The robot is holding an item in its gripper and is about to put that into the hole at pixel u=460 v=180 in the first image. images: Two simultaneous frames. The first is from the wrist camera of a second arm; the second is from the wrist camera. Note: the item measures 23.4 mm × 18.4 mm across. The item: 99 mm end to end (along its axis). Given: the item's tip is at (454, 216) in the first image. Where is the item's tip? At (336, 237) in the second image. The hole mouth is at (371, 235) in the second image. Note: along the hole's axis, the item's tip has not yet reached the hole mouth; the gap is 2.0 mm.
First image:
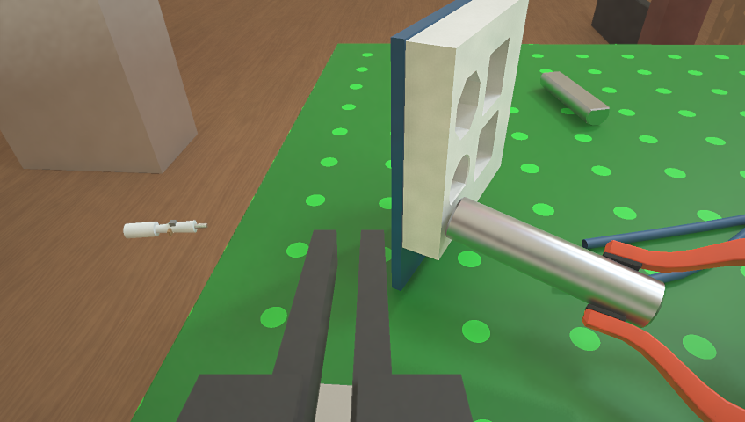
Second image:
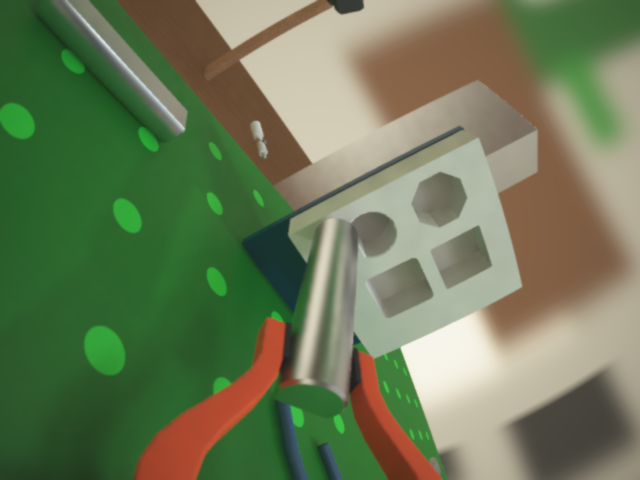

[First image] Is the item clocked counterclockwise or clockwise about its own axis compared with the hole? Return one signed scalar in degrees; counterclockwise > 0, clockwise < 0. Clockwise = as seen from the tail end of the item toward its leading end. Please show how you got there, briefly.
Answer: Across its leading end, its midline runs from (445, 233) to (462, 199)
Matched to the hole, that would run from (446, 227) to (461, 205)
So it's rolled about 32° counterclockwise
Answer: 32
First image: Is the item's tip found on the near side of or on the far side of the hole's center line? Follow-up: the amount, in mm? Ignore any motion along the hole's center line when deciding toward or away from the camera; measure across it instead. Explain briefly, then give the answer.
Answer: The first image: leading end at (454, 216), hole at (460, 180)
The second image: leading end at (336, 237), hole at (371, 235)
Let g be the gap along the axis, d the offset away from the first image's camera, and s the offset downward in the first image
s ≈ 18.7 mm
In the first image it looks 2.3 mm out along the axis: 0.97 g + 0.26 d - 0.01 s = 2.3
In the second image it looks -5.1 mm out along the axis: 0.47 g + 0.78 d - 0.41 s = -5.1
Solving: g = 2.0 mm, d = 2.1 mm
Answer: 2.1 mm to the far side
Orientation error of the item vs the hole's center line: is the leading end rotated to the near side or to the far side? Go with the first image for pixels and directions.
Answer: near side
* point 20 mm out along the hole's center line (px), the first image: (497, 190)
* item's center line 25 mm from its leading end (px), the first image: (499, 236)
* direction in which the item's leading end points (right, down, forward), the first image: [-0.86, -0.41, 0.31]
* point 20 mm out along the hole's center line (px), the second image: (377, 254)
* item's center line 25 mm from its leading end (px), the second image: (332, 264)
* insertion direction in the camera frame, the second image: [-0.02, -0.44, 0.90]
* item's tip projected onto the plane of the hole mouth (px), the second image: (336, 235)
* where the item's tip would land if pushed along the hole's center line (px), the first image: (450, 215)
